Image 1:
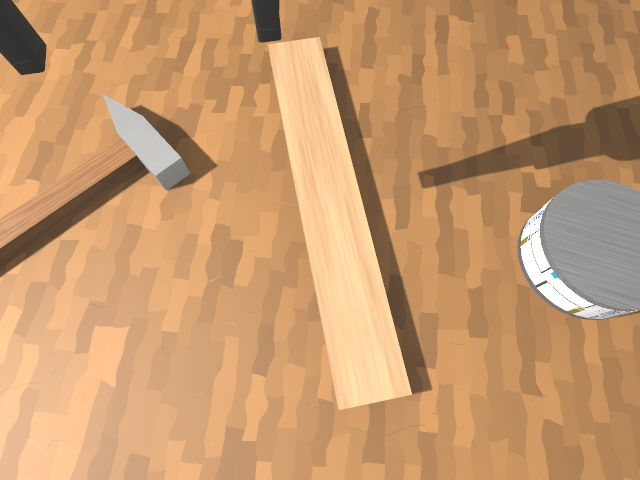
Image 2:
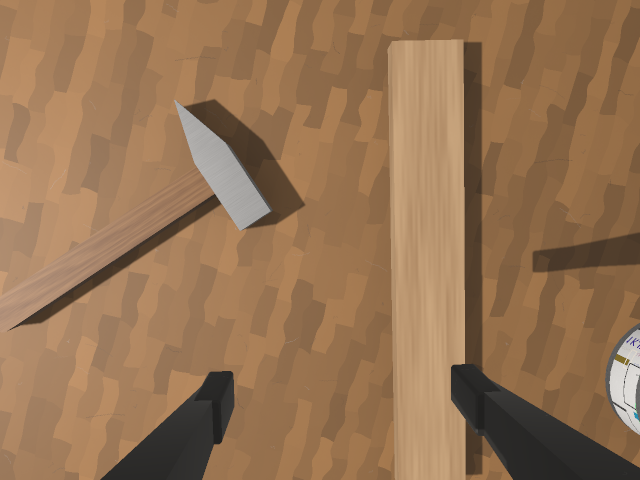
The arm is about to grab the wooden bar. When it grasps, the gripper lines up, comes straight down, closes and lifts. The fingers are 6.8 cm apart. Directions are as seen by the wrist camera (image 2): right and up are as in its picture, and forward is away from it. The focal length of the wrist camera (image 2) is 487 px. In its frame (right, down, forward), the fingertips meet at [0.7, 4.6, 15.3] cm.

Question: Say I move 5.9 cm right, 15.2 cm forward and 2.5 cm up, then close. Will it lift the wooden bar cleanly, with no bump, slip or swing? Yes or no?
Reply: Yes

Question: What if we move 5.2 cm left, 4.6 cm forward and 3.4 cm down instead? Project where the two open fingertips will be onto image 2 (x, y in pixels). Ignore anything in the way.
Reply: [127, 437] and [294, 431]

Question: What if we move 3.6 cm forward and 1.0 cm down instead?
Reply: [250, 385] and [425, 380]
